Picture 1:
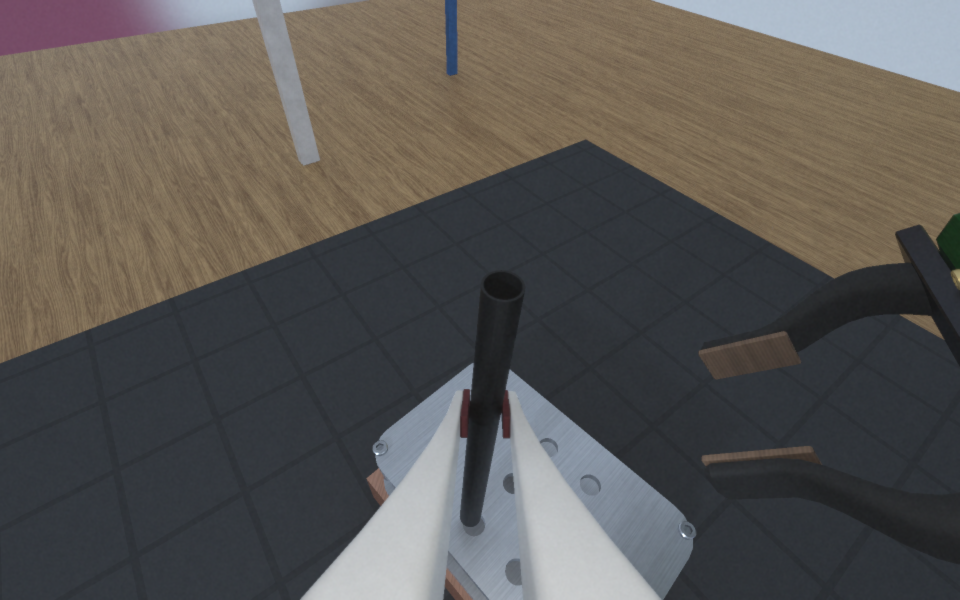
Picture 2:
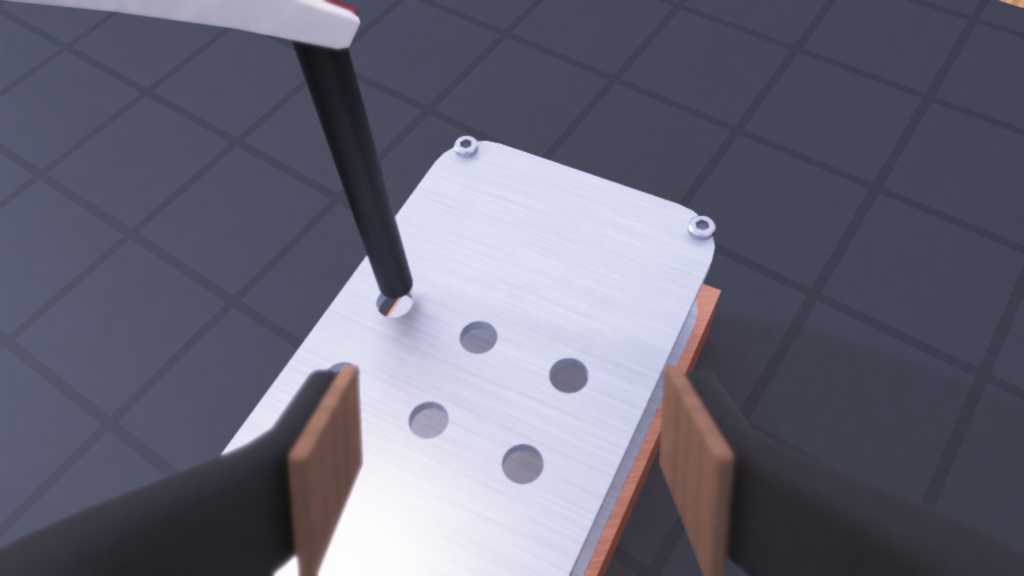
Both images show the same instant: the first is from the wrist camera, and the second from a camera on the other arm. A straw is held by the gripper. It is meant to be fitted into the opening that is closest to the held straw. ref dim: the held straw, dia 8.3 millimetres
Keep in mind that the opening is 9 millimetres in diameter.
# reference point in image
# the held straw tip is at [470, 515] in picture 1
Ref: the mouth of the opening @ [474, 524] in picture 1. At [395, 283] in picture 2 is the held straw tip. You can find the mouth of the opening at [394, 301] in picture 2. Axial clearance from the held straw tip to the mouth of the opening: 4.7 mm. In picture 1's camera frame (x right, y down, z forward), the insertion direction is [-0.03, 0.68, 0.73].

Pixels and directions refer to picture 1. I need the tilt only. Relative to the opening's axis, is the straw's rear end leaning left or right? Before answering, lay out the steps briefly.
Bottom at [470, 515]
50 mm back along its center line: [477, 462]
If it were straight, that would be at [472, 462]
The difference has a component of 5.6 px right
At about 3.2 px/mm, that's 5.6 / 3.2 = 1.7 mm
Its rear end leans asin(1.7 / 50) = 2° that way, so its bottom points left
Final answer: right
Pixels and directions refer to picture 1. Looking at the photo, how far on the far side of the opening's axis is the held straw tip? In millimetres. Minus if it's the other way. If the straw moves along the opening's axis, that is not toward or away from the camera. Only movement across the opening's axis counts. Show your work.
Picture 1: bottom at [470, 515], opening at [474, 524]
Picture 2: bottom at [395, 283], opening at [394, 301]
Let g be the gap along the axis, d the offset away from picture 1's camera, and s the offset to the right in picture 1
s ≈ -1.7 mm
In picture 1 it looks 2.8 mm out along the axis: 0.29 g + 0.96 d + 0.01 s = 2.8
In picture 2 it looks 4.0 mm out along the axis: 0.56 g - 0.05 d - 0.82 s = 4.0
Solving: g = 4.8 mm, d = 1.5 mm
Final answer: 1.5
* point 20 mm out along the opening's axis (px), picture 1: [475, 506]
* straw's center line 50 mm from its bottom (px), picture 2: [351, 141]
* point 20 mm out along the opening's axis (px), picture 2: [378, 253]
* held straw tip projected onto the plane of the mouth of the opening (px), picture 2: [399, 294]
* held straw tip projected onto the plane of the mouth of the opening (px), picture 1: [470, 519]
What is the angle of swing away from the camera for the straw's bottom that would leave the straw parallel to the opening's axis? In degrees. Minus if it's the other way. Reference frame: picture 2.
-2
